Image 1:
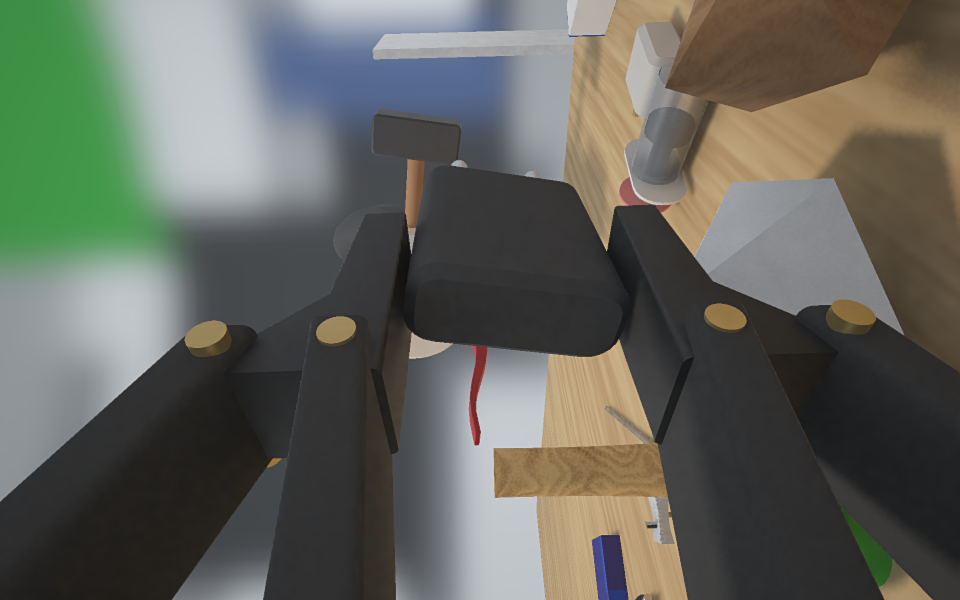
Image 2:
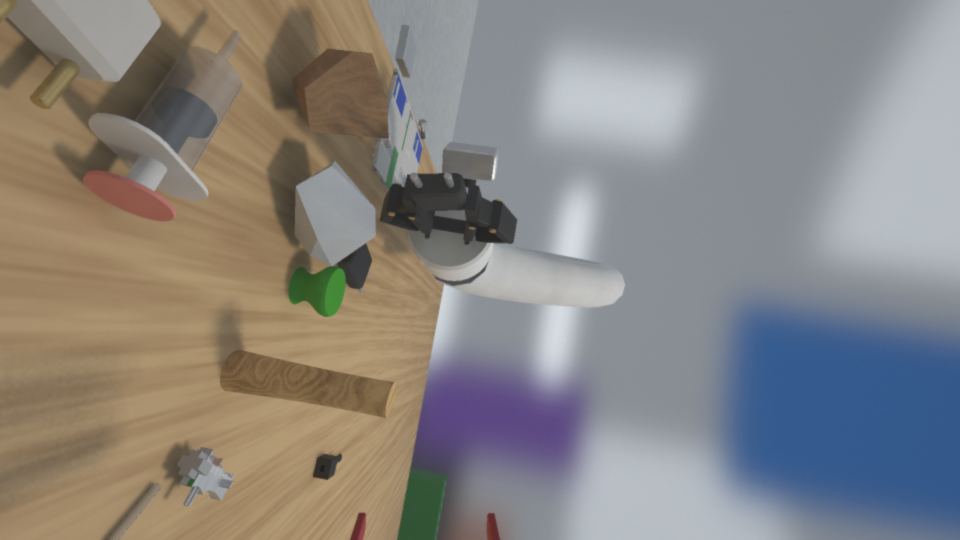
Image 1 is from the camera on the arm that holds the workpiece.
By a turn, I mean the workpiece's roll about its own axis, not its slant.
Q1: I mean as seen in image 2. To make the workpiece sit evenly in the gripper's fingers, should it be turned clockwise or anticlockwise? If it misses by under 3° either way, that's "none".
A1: clockwise
